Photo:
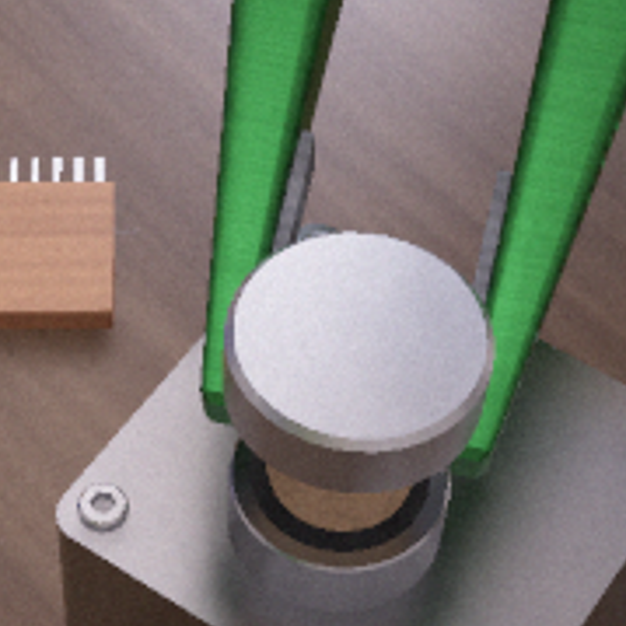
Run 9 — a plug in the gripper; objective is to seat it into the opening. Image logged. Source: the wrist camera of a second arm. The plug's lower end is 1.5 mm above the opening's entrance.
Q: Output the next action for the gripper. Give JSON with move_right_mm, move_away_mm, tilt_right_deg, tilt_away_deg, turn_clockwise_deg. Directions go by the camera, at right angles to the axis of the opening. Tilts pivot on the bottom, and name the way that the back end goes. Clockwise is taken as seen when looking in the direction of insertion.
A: {"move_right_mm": 0.0, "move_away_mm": 0.1, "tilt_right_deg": -1, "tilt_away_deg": 0, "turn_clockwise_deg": 0}
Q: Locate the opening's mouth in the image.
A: (339, 474)
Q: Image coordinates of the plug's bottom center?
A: (340, 468)
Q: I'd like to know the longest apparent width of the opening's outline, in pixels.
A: 180 px
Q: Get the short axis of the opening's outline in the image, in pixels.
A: 150 px
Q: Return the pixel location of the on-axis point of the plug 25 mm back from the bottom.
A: (357, 350)
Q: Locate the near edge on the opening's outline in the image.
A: (330, 551)
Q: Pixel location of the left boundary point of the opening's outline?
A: (250, 462)
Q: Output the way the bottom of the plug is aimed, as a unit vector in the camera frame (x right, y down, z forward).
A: [-0.01, 0.56, 0.83]
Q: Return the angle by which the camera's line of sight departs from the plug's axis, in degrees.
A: 32°
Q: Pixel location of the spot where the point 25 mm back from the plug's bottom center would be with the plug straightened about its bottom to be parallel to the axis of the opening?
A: (355, 349)
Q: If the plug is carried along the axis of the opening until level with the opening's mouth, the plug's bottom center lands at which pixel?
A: (339, 475)
